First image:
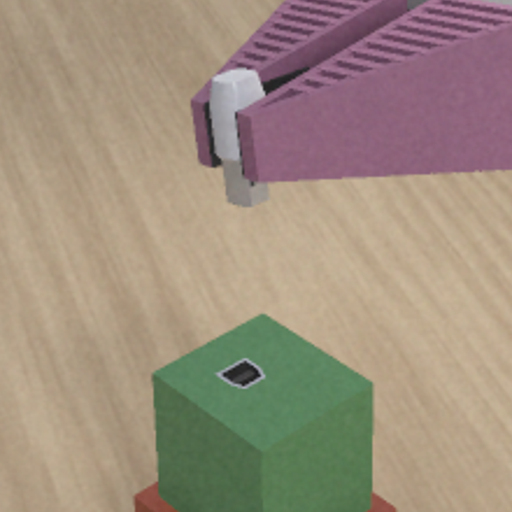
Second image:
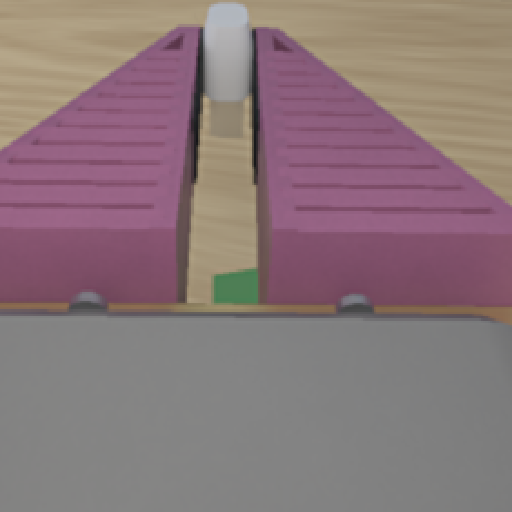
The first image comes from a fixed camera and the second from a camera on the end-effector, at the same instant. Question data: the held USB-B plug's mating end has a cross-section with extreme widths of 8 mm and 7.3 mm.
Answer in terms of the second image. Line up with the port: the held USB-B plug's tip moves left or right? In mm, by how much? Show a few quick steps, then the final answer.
Tip at (225, 127), port at (307, 311)
Gap along the axis ≈ 59.1 mm
Pushed straight in, it lands at (266, 299)
Its miss has a component of 37.7 px left
Scale that way ≈ 3.76 px/mm
Offset = 37.7 / 3.76 = 10.0 mm
Answer: right, 10.0 mm

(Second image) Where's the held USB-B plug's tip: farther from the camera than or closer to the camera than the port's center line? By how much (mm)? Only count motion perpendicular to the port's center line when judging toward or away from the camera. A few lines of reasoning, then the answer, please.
The second image: tip at (225, 127), port at (307, 311)
The first image: tip at (250, 200), port at (242, 374)
Let g be the gap along the axis, d the offset away from the second image's camera, and s the offset to the right in the second image
s ≈ -10.0 mm
In the second image it looks 40.8 mm out along the axis: 0.61 g + 0.79 d + 0.03 s = 40.8
In the first image it looks 39.8 mm out along the axis: 0.79 g - 0.44 d + 0.42 s = 39.8
Solving: g = 59.2 mm, d = 6.3 mm
Answer: farther, 6.3 mm

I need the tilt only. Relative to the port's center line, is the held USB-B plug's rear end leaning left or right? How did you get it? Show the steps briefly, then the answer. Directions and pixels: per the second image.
Tip at (225, 127)
30 mm back along its center line: (228, 17)
If it were straight, that would be at (199, 16)
The difference has a component of 27.6 px right
At about 4.71 px/mm, that's 27.6 / 4.71 = 5.9 mm
Its rear end leans asin(5.9 / 30) = 11° that way, so its tip points left
Answer: right
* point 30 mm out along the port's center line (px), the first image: (240, 276)
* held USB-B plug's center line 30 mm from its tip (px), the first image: (234, 78)
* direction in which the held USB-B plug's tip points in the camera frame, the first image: [0.12, 0.95, 0.28]
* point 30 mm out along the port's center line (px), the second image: (291, 228)
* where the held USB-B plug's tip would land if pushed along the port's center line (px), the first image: (254, 403)
